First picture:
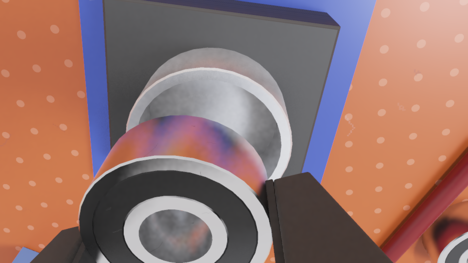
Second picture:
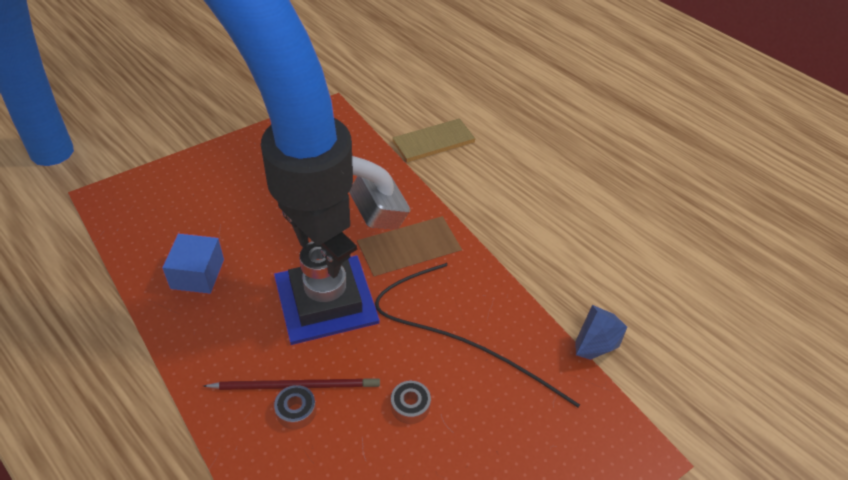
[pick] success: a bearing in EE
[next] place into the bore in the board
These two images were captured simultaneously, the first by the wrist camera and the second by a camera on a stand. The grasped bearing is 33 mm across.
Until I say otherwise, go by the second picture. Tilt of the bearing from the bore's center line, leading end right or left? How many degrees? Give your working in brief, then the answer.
Leading end at [319, 264]
10 mm back along its center line: [318, 257]
If it were straight, that would be at [318, 257]
The difference has a component of 0.0 px left
At about 1.16 px/mm, that's 0.0 / 1.16 = 0.0 mm
Its back end leans asin(0.0 / 10) = 0° that way
So: 0°

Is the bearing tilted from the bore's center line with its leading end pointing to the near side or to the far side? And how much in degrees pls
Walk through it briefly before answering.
Leading end at [319, 264]
10 mm back along its center line: [318, 257]
If it were straight, that would be at [318, 257]
The difference has a component of 0.0 px to the far side
At about 0.88 px/mm, that's 0.0 / 0.88 = 0.0 mm
Its back end leans asin(0.0 / 10) = 0° that way
So: 0°

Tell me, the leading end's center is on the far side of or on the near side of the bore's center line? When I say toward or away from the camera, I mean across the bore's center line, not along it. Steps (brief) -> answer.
The second picture: leading end at [319, 264], bore at [324, 275]
The first picture: leading end at [186, 187], bore at [208, 147]
Let g be the gap along the axis, d the offset away from the second picture's camera, and s the offset to the right in the second picture
s ≈ -2.7 mm
In the second picture it looks 10.0 mm out along the axis: 0.62 g + 0.78 d = 10.0
In the first picture it looks -3.1 mm across the axis (right is positive): -1.0 d + 0.09 s = -3.1
Solving: g = 12.5 mm, d = 2.9 mm
So: Far side

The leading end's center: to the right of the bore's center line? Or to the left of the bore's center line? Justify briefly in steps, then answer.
Leading end at [319, 264], bore at [324, 275]
Gap along the axis ≈ 12.3 mm
Pushed straight in, it lands at [320, 272]
Its miss has a component of 3.1 px left
Scale that way ≈ 1.13 px/mm
Offset = 3.1 / 1.13 = 2.7 mm
So: Left
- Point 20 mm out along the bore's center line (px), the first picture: [199, 206]
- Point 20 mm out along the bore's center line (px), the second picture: [322, 260]
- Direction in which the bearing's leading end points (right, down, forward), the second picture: [-0.05, 0.66, 0.75]
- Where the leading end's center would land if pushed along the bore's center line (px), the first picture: [194, 154]

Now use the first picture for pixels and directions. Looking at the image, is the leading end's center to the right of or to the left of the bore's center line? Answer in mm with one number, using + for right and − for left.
-3.0

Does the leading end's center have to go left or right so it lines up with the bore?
Right
